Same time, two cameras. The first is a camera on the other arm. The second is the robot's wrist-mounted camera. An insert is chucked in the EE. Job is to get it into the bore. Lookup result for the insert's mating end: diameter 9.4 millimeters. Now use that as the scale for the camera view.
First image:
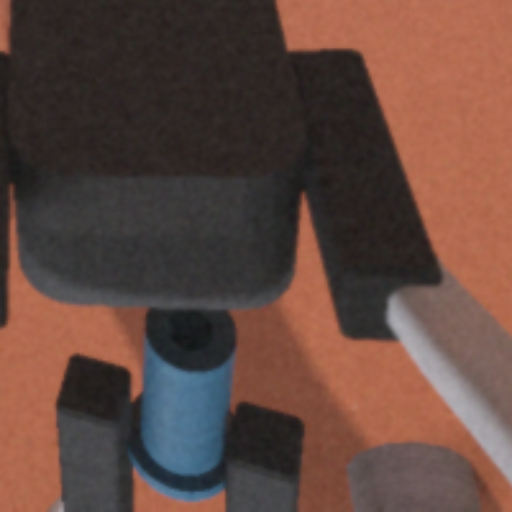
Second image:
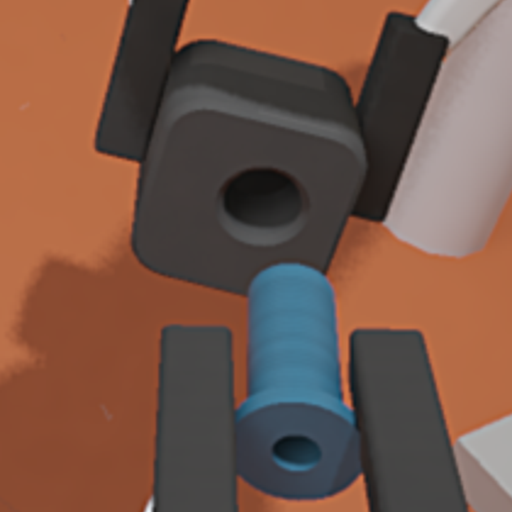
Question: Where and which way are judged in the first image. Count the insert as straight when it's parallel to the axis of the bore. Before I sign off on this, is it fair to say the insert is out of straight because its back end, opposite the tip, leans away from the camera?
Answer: Yes

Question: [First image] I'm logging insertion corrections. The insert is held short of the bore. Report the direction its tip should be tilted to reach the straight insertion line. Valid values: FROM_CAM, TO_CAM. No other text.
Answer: FROM_CAM

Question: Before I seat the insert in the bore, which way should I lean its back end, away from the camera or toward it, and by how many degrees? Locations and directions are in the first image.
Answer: Toward the camera, by 3 degrees.

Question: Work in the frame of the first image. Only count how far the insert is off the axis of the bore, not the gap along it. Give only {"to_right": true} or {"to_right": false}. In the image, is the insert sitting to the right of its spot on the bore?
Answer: {"to_right": true}

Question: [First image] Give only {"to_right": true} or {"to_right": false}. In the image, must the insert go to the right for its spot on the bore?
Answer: {"to_right": false}
